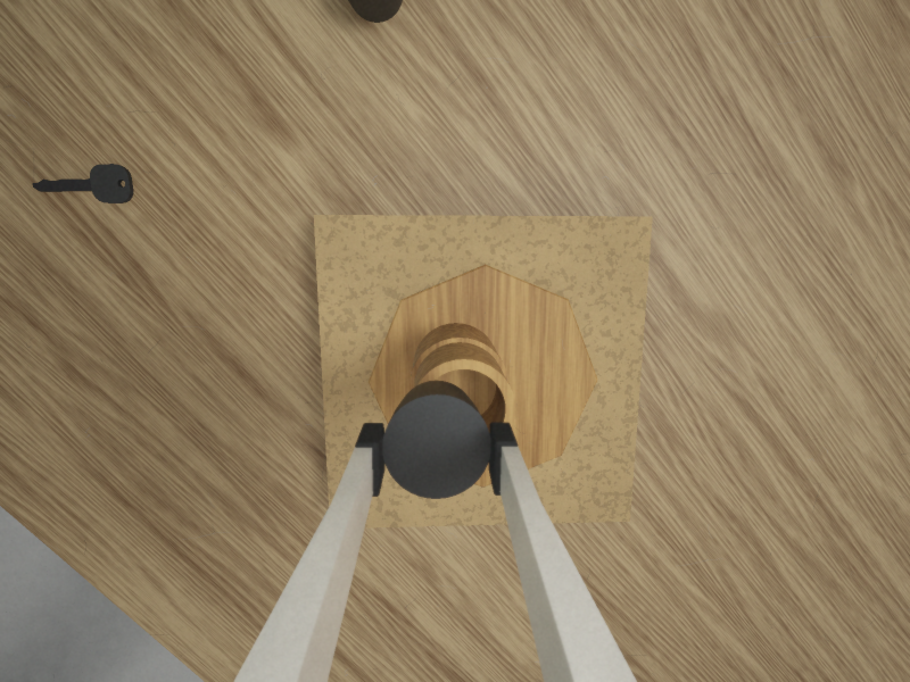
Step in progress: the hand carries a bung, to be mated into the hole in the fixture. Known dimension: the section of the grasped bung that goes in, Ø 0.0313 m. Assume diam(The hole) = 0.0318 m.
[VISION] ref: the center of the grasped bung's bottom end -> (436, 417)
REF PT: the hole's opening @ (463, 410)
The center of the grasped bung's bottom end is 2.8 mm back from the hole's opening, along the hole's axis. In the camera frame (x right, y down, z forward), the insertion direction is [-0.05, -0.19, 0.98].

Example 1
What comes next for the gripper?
Swing the bung's tail end 3° to the far side, pivoting on its leading end. Move the bung 1.01 cm right and 0.09 cm to the near side. Then push it straight in.
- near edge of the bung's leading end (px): (433, 380)
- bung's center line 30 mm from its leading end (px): (437, 446)
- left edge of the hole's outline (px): (420, 414)
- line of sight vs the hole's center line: 19°
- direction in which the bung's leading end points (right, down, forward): [-0.05, -0.14, 0.99]
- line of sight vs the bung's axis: 17°
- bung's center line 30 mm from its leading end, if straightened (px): (436, 451)
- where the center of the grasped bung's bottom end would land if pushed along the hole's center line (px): (436, 415)
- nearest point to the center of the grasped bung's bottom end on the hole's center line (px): (463, 413)
